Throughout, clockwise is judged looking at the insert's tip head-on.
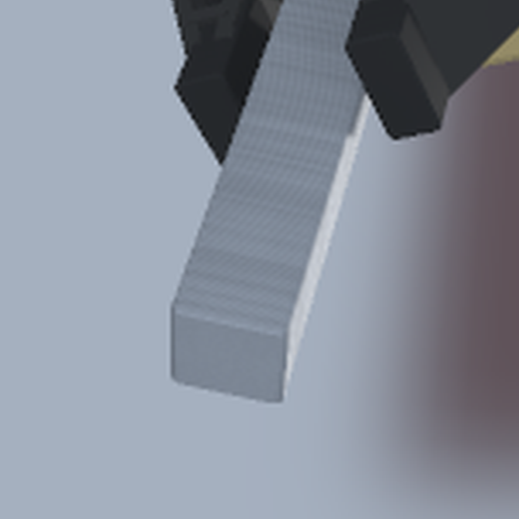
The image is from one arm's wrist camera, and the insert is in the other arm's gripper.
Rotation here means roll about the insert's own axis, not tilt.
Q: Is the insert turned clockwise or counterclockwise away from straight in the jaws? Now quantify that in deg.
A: 29.5 deg clockwise
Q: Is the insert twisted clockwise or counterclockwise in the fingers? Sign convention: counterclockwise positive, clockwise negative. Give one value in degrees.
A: -29.5
